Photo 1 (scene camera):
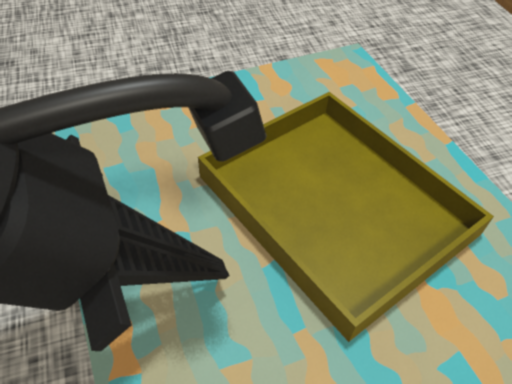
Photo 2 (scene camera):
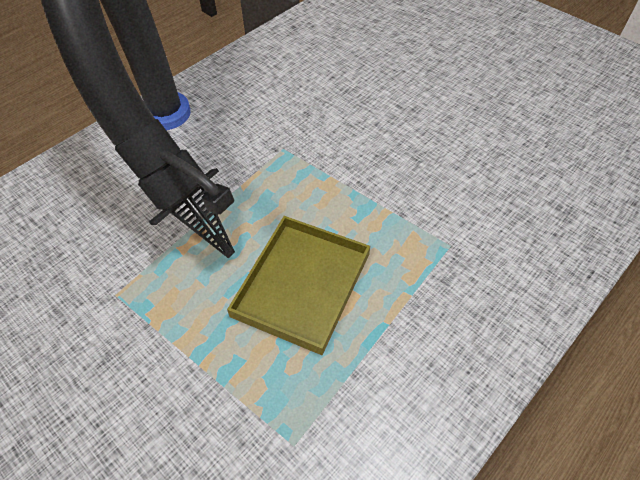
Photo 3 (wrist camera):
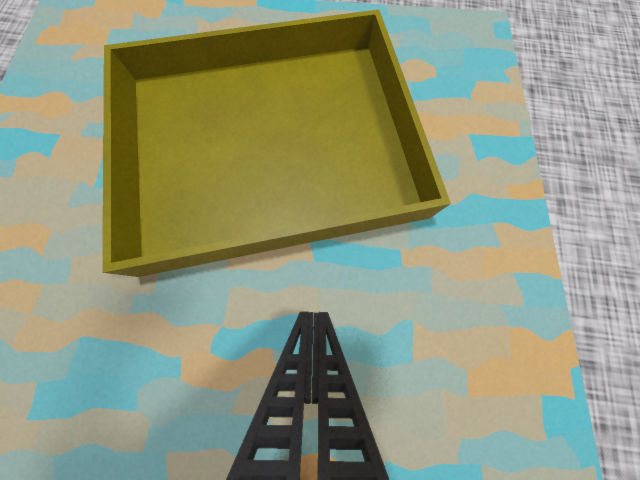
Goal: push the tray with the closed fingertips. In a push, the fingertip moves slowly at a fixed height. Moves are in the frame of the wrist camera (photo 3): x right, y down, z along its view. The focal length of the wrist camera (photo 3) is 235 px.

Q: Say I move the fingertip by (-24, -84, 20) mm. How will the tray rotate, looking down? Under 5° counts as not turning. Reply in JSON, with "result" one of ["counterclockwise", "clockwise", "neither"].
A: {"result": "neither"}
